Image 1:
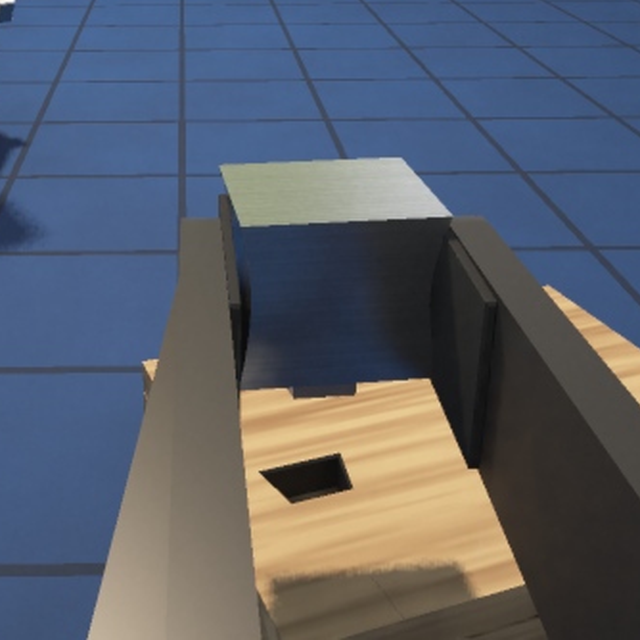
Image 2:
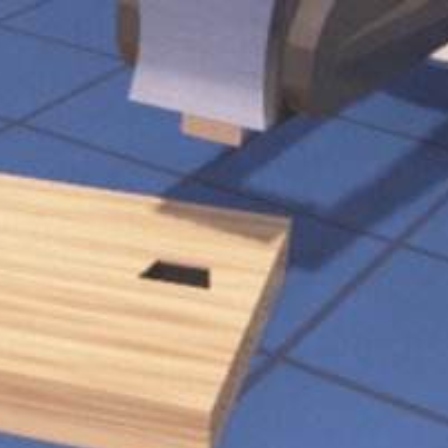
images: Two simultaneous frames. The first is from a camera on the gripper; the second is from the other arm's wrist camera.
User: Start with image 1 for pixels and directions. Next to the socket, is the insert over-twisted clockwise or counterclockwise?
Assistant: clockwise

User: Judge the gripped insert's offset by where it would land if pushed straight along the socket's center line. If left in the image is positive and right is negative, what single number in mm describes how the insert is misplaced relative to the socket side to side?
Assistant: -1 mm

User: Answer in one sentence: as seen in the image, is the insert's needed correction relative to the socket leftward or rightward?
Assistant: Its needed correction is leftward.

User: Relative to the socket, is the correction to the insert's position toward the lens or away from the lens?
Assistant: Away from the lens

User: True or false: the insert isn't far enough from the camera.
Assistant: True

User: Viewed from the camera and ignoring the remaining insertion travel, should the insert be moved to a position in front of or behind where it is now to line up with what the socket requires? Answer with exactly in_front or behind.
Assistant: behind
